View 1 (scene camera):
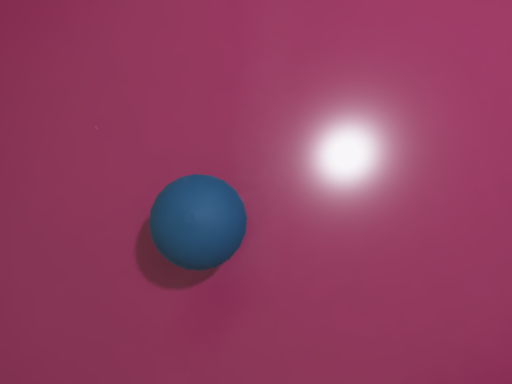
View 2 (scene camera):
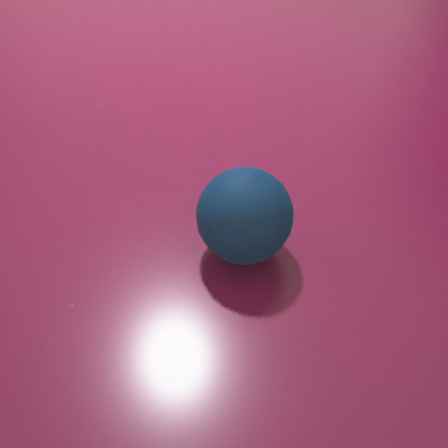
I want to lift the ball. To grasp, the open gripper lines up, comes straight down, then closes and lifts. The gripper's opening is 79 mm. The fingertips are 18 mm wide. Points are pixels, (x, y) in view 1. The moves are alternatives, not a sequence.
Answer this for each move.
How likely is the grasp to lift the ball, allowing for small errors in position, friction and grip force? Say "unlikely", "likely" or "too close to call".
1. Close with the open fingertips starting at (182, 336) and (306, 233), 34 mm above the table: unlikely
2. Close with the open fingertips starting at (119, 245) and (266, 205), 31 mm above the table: likely
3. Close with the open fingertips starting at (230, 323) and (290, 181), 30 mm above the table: unlikely
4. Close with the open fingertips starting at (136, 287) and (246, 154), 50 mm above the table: unlikely
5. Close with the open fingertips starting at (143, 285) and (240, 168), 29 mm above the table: likely
